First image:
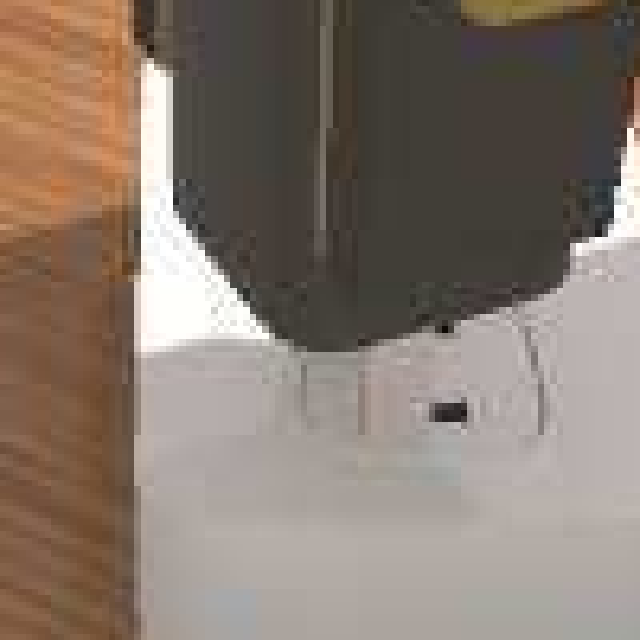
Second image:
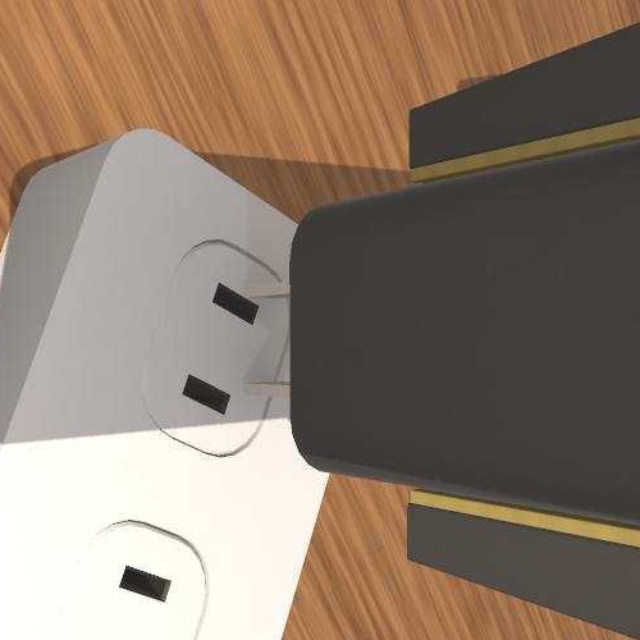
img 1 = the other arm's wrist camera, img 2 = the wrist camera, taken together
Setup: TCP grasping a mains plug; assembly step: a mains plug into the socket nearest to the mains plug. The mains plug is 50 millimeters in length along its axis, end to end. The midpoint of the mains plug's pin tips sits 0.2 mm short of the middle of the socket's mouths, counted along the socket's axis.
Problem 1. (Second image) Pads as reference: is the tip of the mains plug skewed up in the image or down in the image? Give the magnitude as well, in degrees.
0.2° down
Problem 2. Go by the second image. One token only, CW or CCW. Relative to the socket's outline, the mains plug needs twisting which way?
CW
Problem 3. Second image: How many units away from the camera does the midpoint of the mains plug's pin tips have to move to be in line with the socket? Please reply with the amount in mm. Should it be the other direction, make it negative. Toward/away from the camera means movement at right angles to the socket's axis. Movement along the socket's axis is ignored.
-7
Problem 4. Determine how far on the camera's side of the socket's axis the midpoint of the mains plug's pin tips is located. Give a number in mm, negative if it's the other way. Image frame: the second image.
-7
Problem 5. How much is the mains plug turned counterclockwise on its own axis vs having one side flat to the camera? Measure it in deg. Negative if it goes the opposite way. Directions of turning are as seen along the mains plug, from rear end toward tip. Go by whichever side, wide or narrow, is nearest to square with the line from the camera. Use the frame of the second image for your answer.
-0.1
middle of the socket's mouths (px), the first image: (419, 367)
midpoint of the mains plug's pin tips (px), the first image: (360, 391)
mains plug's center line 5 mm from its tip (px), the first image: (362, 346)
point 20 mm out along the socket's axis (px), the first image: (432, 181)
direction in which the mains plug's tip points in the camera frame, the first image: [-0.01, 0.78, 0.62]
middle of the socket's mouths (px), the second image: (221, 349)
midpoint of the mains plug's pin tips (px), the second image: (259, 340)
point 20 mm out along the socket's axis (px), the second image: (357, 348)
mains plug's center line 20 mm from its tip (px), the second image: (400, 337)
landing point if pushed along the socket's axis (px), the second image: (258, 340)
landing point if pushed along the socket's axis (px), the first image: (360, 392)
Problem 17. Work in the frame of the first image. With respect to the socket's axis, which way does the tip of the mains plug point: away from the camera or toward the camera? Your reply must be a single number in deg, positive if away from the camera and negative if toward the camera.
0.3
